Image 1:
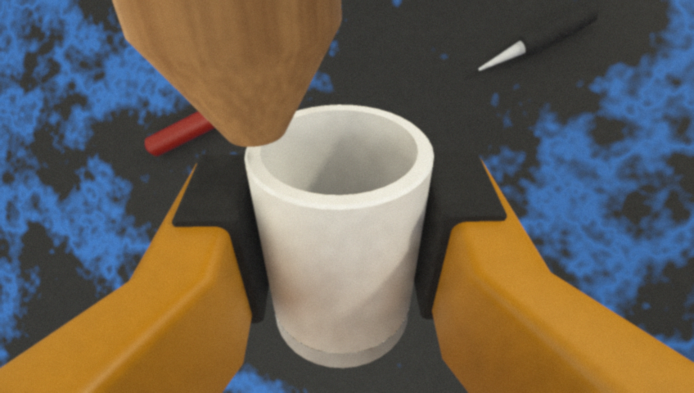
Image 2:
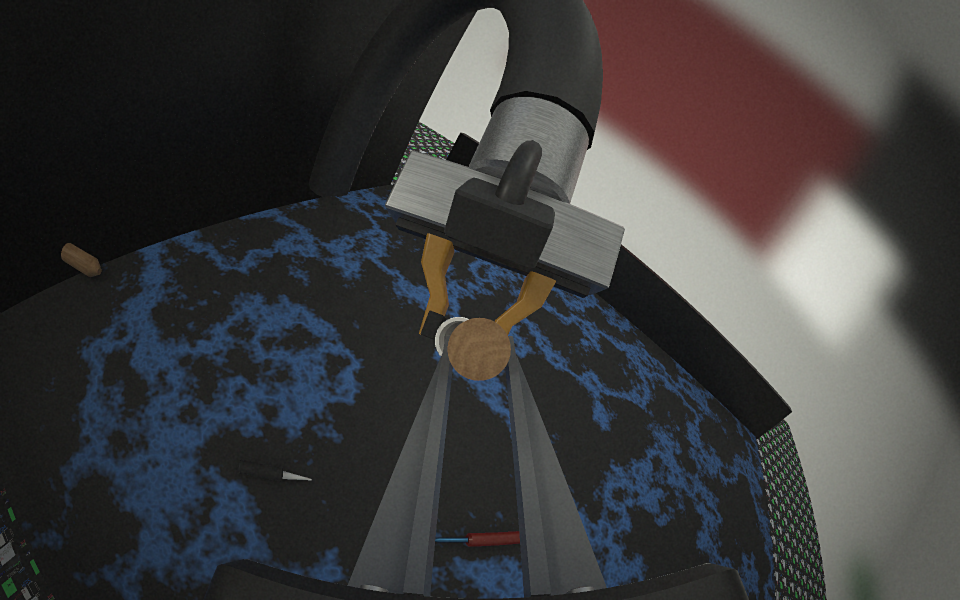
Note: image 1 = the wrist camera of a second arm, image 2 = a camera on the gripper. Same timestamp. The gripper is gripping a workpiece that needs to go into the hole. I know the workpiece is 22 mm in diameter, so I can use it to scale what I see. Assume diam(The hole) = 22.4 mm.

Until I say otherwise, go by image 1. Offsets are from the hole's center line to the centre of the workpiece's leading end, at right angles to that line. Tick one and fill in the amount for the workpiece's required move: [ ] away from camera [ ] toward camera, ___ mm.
Away from camera, 3.2 mm

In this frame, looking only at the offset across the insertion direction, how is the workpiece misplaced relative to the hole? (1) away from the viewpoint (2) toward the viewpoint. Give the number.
2

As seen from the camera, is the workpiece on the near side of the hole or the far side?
near

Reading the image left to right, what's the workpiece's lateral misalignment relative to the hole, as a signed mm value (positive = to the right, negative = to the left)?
-10.9 mm

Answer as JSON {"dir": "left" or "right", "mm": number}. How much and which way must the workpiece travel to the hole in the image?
{"dir": "right", "mm": 10.9}

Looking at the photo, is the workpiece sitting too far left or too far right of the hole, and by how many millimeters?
Too far left, 10.9 mm
